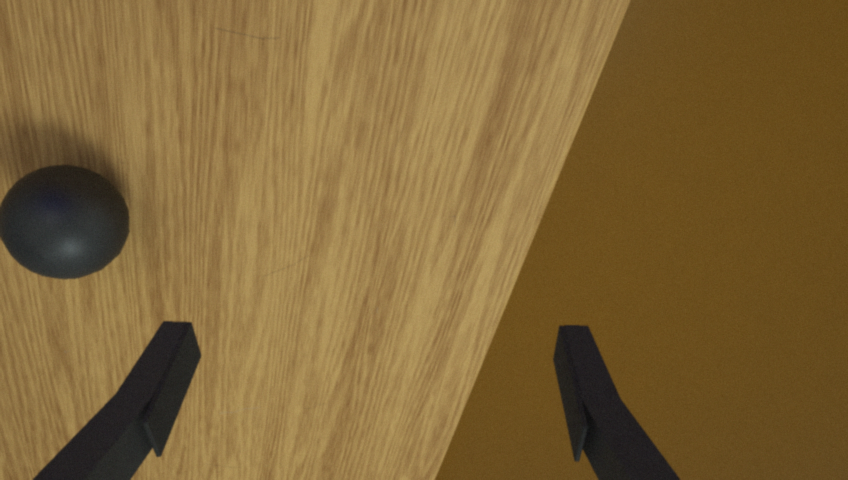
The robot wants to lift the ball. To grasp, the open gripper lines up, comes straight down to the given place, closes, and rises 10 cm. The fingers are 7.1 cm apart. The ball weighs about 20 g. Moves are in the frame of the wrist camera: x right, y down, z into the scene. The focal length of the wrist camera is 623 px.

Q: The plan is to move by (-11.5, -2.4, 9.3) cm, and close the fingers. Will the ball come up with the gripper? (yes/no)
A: yes
